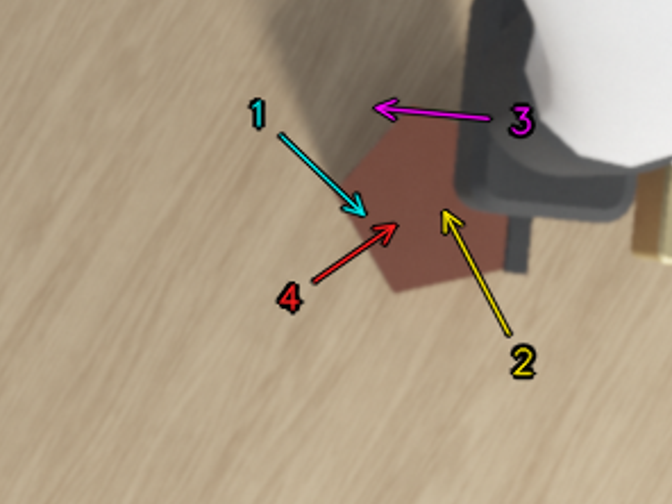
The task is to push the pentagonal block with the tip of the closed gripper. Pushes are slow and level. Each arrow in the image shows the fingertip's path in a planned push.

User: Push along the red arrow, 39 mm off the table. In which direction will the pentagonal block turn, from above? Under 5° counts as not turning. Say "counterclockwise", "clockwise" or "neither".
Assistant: neither

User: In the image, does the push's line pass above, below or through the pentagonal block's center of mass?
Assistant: Through it

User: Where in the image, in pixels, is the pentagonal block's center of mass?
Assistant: (429, 201)

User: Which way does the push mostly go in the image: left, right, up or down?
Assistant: right

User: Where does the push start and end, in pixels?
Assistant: From (314, 281) to (394, 225)
